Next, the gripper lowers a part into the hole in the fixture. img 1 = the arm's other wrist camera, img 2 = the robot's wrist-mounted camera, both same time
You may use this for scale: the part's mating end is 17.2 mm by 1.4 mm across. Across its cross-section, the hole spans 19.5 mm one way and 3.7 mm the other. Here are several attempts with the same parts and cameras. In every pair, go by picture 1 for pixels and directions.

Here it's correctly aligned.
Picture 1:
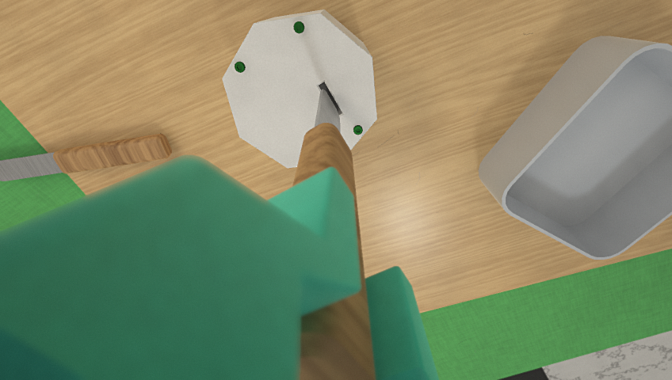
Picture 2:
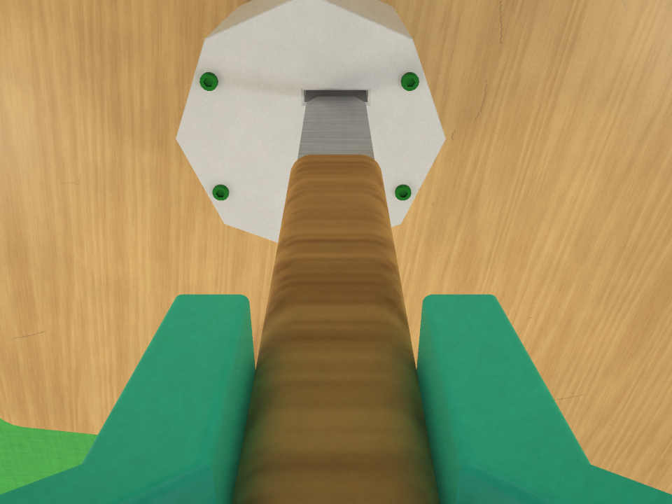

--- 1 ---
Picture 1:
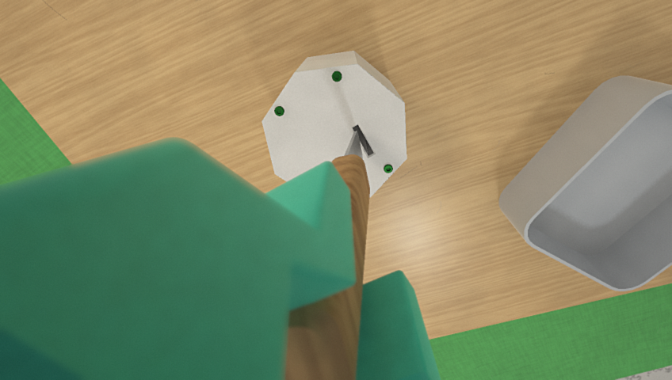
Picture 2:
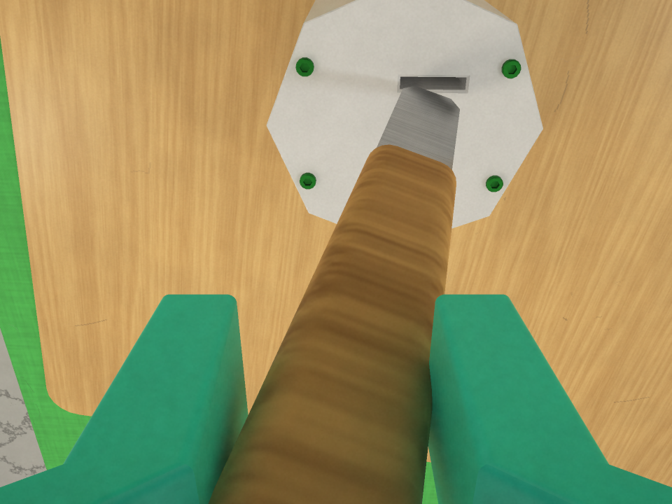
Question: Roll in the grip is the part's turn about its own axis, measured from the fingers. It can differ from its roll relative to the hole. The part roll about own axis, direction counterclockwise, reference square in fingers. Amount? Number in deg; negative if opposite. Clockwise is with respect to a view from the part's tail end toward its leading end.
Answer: -17

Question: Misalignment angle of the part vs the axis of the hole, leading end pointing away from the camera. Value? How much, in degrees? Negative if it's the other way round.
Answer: +9

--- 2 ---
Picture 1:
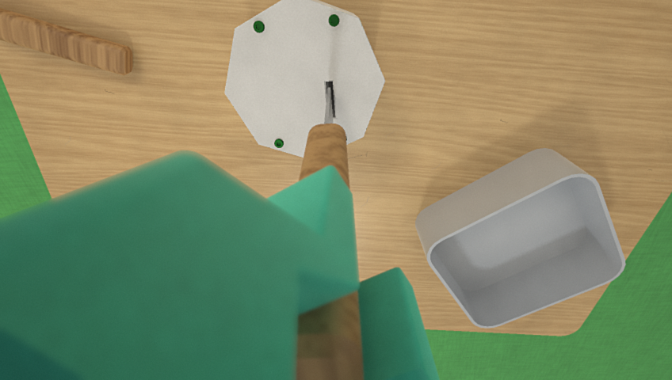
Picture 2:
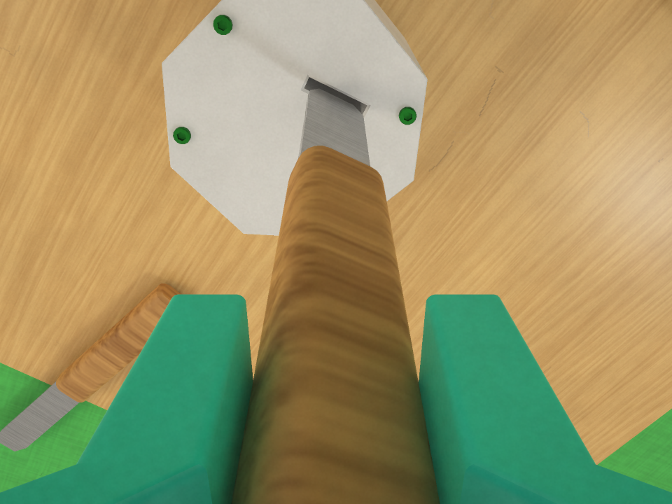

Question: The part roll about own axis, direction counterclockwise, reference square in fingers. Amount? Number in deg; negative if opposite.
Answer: -26

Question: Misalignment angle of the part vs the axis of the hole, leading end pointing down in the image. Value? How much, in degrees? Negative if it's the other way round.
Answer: 0

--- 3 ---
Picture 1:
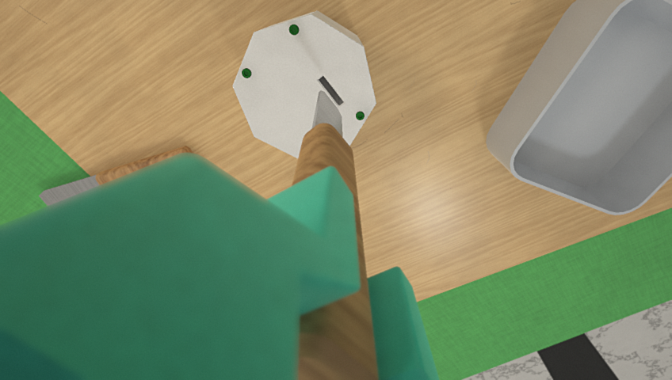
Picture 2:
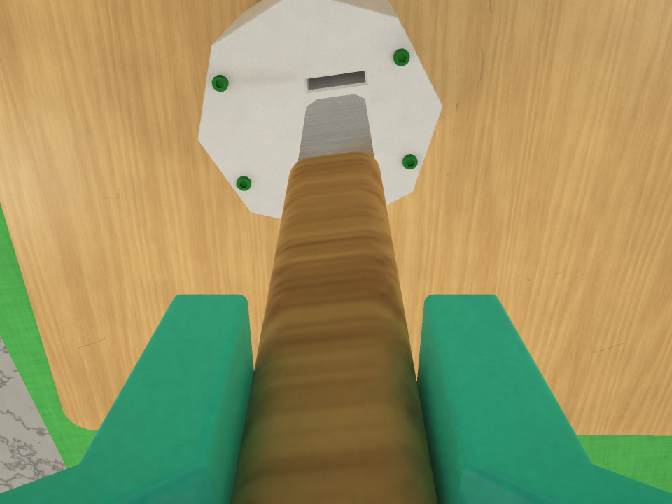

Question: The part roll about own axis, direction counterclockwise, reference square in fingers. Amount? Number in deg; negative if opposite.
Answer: +8

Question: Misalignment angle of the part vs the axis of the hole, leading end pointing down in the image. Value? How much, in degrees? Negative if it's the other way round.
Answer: 0
